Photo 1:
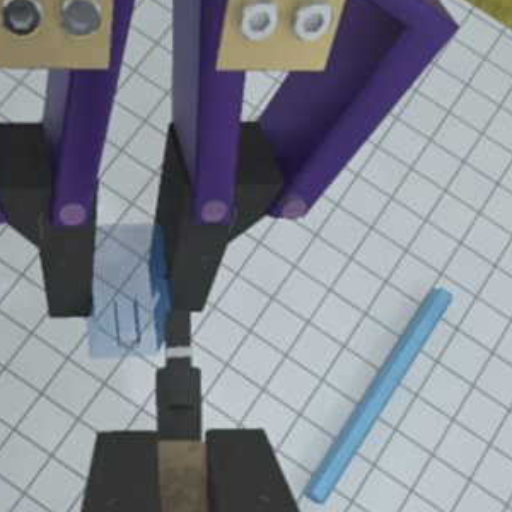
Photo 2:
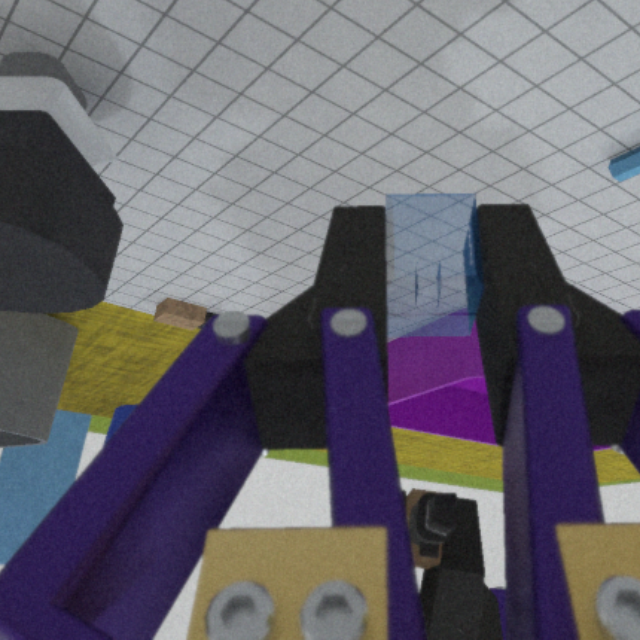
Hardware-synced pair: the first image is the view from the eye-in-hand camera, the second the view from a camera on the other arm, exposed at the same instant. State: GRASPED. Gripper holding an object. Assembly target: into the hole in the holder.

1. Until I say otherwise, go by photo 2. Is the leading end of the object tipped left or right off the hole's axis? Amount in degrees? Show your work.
Leading end at [445, 509]
30 mm back along its center line: [420, 529]
If it were straight, that would be at [434, 526]
The difference has a component of 13.4 px left
At about 4.78 px/mm, that's 13.4 / 4.78 = 2.8 mm
Its tail end leans asin(2.8 / 30) = 5° that way, so its leading end points right
=> right, 5°
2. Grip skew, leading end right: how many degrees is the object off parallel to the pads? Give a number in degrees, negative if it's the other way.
1
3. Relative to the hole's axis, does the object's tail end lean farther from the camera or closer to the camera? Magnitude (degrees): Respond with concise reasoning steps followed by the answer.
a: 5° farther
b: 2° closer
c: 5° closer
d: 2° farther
Leading end at [445, 509]
30 mm back along its center line: [420, 529]
If it were straight, that would be at [434, 526]
The difference has a component of 6.3 px closer to the camera
At about 5.16 px/mm, that's 6.3 / 5.16 = 1.2 mm
Its tail end leans asin(1.2 / 30) = 2° that way, so its leading end points farther from the camera
=> b
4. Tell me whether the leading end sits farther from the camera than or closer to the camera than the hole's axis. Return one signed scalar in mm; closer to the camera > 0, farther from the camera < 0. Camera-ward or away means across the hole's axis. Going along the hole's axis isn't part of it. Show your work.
Photo 2: leading end at [445, 509], hole at [426, 293]
Photo 1: leading end at [177, 316], hole at [129, 344]
Let g be the gap along the axis, d the offset away from photo 2's camera, and s the offset to the right in photo 2
s ≈ 11.8 mm
In photo 2 it looks 36.5 mm out along the axis: 0.4 g - 0.91 d + 0.1 s = 36.5
In photo 1 it looks -3.8 mm out along the axis: 0.95 g + 0.32 d - 0.03 s = -3.8
Solving: g = 8.2 mm, d = -35.2 mm
=> 35.2
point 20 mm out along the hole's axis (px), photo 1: [138, 437]
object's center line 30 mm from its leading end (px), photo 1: [180, 501]
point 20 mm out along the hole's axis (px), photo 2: [421, 330]
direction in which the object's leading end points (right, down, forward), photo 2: [0.10, -0.53, -0.84]
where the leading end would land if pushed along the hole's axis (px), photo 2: [448, 503]
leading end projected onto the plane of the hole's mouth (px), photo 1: [171, 269]
